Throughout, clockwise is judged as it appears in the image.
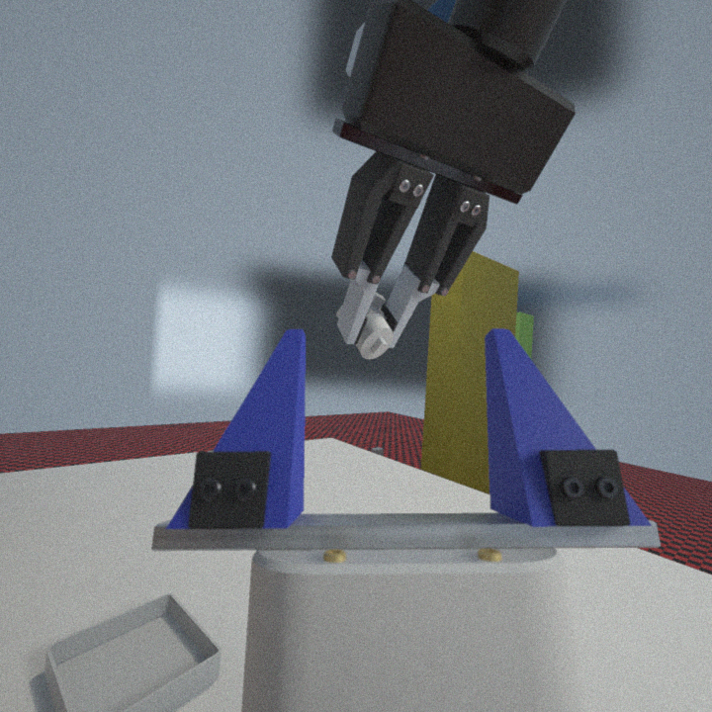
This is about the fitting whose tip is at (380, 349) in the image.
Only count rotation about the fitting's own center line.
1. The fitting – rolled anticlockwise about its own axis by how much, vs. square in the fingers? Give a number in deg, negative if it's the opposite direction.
-18
